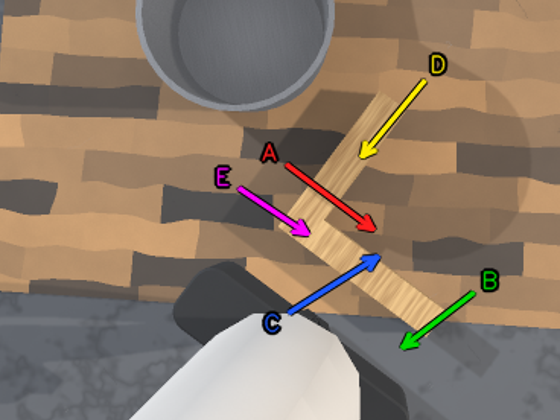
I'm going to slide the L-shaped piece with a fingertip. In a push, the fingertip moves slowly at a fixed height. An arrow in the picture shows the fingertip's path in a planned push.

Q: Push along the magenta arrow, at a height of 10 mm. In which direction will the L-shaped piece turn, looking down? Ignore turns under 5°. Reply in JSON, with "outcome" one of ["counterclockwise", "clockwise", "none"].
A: {"outcome": "counterclockwise"}
